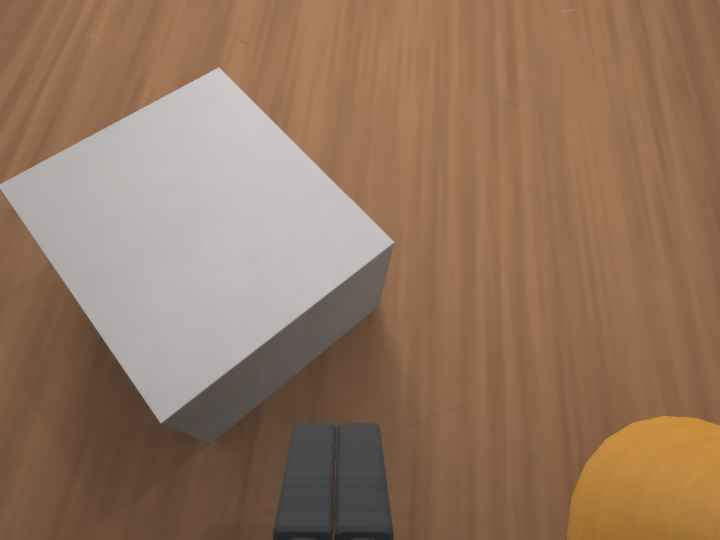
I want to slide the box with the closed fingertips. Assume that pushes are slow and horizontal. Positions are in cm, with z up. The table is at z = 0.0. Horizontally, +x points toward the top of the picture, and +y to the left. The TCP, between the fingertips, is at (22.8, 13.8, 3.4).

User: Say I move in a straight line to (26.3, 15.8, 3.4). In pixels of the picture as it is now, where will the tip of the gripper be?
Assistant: (247, 310)

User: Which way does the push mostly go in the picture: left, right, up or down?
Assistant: up

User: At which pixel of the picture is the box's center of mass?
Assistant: (215, 253)

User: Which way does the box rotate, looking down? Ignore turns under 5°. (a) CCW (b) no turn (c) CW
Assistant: b
